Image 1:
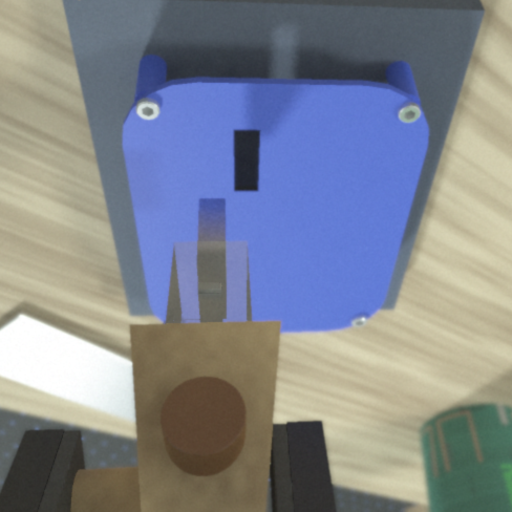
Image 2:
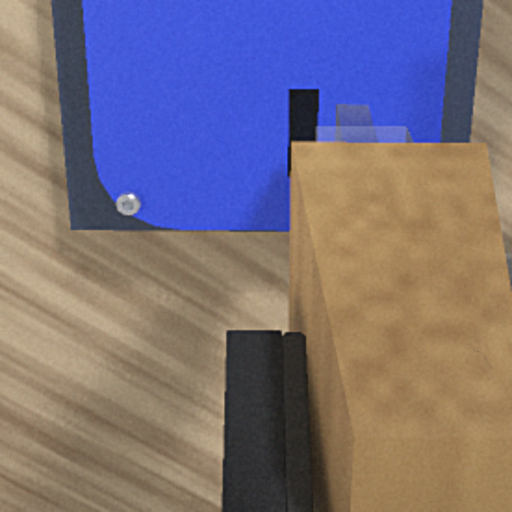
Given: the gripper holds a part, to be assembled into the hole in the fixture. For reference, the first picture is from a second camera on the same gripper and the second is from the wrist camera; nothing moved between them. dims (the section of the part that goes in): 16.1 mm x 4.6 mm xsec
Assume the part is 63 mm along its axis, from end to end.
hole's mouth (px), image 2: (303, 133)
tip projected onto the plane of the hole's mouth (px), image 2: (341, 112)
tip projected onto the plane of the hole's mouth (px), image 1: (214, 176)

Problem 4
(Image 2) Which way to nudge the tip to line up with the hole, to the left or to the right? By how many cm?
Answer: left, 0.7 cm

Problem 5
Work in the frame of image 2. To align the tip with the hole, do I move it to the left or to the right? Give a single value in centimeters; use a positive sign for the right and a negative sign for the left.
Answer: -0.7
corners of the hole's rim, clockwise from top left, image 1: (233, 129), (260, 129), (258, 191), (233, 191)
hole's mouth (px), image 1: (246, 162)
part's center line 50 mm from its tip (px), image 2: (404, 422)
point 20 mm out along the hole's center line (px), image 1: (248, 241)

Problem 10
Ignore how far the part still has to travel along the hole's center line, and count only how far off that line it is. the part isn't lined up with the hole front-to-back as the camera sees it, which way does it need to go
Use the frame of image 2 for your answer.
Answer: back, away from the camera

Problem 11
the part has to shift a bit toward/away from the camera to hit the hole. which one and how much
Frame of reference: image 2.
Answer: away, 3 mm
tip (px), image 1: (213, 226)
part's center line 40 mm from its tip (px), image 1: (210, 432)
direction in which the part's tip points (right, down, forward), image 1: [-0.09, -0.76, 0.65]
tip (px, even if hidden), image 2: (349, 151)
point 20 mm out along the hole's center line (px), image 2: (309, 199)
